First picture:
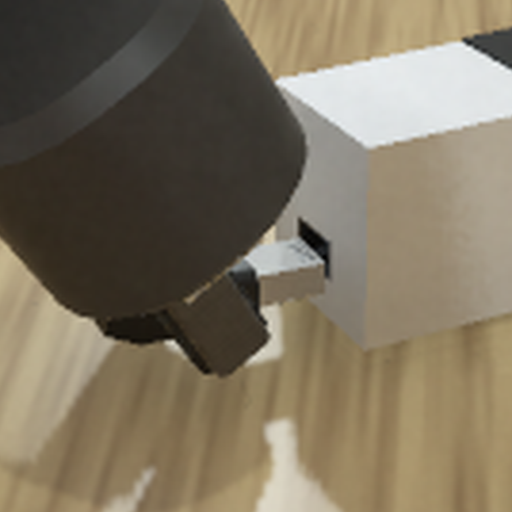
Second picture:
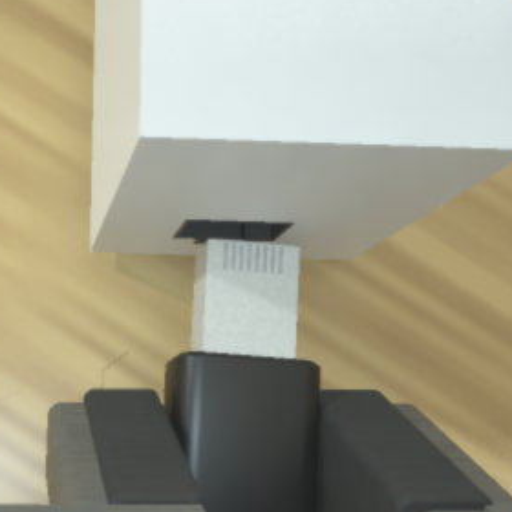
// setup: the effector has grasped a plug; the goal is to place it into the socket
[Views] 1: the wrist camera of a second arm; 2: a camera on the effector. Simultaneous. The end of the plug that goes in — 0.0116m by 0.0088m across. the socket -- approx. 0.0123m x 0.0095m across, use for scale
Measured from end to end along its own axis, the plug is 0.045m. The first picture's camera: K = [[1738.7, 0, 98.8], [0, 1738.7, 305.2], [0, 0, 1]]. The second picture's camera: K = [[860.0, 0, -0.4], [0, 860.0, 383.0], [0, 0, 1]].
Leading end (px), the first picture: (312, 265)
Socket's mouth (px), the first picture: (314, 248)
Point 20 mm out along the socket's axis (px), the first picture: (221, 270)
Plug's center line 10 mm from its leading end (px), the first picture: (265, 274)
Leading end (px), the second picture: (246, 248)
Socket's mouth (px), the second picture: (231, 230)
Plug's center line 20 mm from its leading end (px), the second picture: (239, 400)
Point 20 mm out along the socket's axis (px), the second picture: (230, 385)
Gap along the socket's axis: 1.6 mm
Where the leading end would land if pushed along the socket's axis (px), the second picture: (246, 236)
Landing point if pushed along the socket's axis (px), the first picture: (320, 263)
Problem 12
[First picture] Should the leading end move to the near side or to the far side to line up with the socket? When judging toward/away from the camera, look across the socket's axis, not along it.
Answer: Far side
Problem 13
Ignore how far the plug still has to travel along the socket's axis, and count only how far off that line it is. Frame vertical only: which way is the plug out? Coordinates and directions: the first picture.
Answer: Toward the bottom
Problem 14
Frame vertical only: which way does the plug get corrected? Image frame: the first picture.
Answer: Toward the top
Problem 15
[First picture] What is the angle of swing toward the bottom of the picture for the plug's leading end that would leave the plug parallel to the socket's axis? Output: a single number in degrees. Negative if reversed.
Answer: -2
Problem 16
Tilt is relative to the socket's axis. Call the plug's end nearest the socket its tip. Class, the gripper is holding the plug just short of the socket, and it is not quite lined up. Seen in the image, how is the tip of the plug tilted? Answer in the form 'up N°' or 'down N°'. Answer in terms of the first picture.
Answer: down 2°
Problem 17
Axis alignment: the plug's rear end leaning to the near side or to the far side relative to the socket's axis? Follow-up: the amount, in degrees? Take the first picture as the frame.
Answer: Far side, 2°
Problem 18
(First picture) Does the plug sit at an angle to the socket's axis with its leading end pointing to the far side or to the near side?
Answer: Near side
